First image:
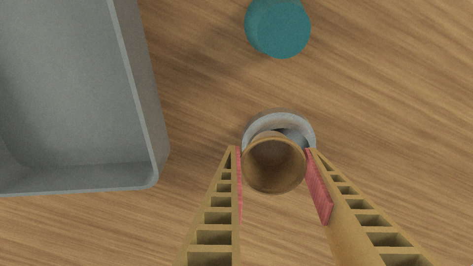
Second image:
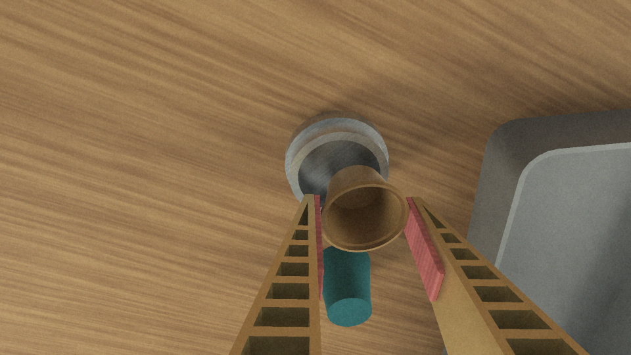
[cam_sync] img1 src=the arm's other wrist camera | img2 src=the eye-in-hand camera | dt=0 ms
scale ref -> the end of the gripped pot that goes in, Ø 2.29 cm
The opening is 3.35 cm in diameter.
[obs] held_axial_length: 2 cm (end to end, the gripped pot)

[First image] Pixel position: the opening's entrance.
x=280, y=154
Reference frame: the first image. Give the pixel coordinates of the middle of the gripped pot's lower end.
x=270, y=149
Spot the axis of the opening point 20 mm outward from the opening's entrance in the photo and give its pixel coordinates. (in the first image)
x=286, y=175
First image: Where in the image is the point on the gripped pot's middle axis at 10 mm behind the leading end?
x=271, y=158
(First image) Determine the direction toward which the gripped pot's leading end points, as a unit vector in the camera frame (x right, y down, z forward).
[0.05, -0.42, 0.91]
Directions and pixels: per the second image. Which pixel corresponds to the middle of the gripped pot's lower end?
x=354, y=188
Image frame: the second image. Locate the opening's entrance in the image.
x=339, y=177
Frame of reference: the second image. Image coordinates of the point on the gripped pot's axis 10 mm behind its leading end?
x=359, y=203
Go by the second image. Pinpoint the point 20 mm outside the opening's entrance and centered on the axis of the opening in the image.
x=345, y=207
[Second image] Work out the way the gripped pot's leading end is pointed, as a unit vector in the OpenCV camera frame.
[-0.09, -0.58, 0.81]
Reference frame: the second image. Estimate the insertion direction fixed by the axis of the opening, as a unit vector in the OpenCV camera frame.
[-0.05, -0.54, 0.84]
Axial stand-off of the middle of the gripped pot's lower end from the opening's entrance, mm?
1.7 mm
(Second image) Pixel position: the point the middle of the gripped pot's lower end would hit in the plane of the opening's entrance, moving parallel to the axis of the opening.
x=354, y=185
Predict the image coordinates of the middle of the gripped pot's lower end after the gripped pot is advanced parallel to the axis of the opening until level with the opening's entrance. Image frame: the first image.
x=269, y=147
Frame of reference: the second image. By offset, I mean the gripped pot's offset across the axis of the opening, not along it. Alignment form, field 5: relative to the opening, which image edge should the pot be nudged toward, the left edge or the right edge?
Left edge
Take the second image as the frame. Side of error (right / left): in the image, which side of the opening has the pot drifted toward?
Right
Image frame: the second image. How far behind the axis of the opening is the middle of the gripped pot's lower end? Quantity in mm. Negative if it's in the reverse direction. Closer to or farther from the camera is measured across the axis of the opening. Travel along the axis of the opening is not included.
5.8
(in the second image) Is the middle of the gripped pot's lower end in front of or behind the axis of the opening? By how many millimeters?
5.8 mm behind
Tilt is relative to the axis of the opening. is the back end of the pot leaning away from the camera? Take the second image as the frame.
yes
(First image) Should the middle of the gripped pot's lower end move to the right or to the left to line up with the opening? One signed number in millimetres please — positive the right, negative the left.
5.1
